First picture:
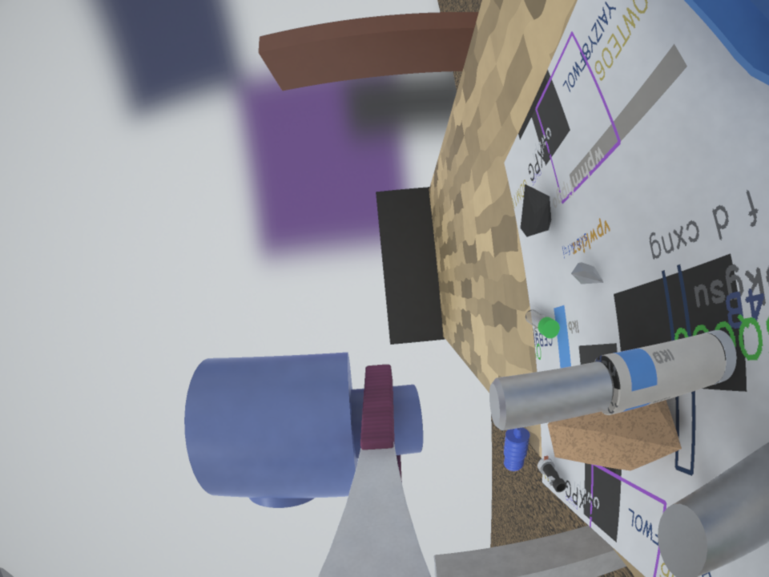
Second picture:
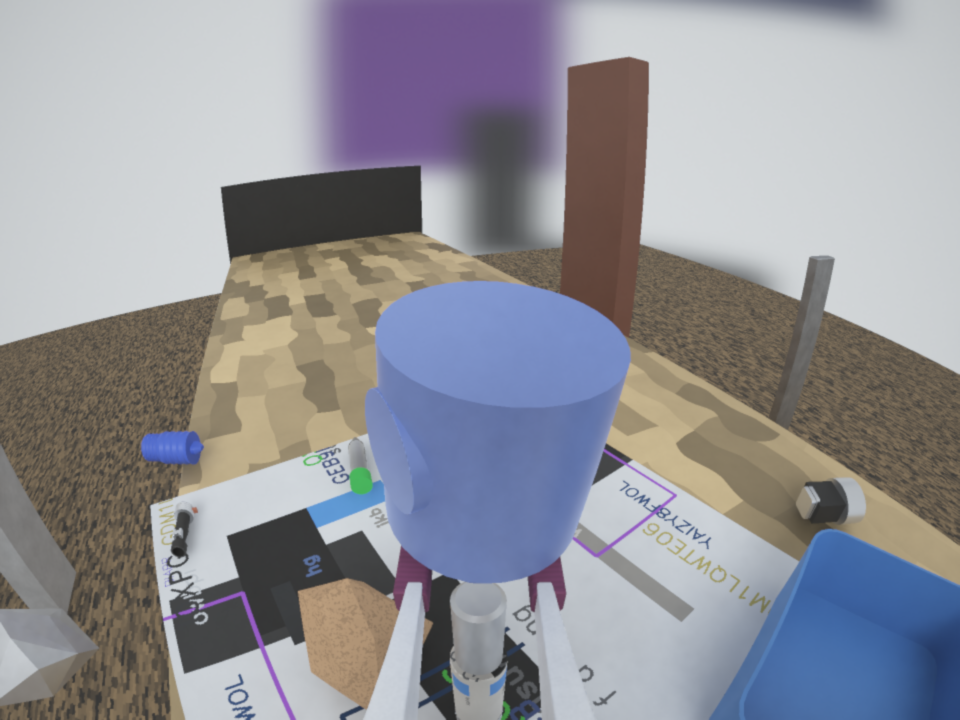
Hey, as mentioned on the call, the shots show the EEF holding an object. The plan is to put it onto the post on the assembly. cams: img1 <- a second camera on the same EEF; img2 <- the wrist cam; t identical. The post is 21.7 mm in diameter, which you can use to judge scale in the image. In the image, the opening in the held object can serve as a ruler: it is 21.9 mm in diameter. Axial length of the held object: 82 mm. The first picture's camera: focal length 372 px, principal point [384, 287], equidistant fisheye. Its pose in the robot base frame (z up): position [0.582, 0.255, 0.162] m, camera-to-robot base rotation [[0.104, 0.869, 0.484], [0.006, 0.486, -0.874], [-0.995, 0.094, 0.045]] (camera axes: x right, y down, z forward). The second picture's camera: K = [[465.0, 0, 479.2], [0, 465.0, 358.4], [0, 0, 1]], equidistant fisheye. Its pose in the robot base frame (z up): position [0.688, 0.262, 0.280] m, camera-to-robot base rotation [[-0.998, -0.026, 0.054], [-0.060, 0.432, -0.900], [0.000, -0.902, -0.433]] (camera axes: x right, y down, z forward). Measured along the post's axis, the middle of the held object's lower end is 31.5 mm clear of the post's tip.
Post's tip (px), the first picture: [494, 404]
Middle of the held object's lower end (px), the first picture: [417, 418]
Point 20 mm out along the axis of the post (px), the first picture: [445, 410]
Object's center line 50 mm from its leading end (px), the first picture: [290, 426]
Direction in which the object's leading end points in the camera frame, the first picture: [0.99, -0.06, 0.08]
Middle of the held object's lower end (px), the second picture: [476, 549]
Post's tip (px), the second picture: [478, 597]
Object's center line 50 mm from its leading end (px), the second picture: [491, 438]
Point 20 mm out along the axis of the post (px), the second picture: [478, 565]
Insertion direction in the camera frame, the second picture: [0.00, 0.90, 0.43]
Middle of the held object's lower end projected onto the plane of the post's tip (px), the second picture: [477, 601]
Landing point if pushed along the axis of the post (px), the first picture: [495, 409]
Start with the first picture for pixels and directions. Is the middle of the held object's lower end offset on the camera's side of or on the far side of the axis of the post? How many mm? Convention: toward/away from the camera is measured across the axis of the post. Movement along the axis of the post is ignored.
Camera's side, 1.1 mm
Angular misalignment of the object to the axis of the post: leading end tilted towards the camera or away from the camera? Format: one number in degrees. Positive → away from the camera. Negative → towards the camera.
7
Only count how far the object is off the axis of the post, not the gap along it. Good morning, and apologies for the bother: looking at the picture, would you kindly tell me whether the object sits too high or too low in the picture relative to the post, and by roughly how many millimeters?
Too low, by 1.8 mm
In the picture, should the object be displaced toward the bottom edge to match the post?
No
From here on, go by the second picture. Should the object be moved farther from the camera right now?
Yes
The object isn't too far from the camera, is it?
No, it isn't.
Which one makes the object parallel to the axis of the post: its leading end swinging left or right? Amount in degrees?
Right, 5 deg
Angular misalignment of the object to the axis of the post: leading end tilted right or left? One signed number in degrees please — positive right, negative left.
-5
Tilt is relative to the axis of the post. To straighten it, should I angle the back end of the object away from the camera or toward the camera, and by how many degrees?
Away from the camera, 6 degrees
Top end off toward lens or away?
toward
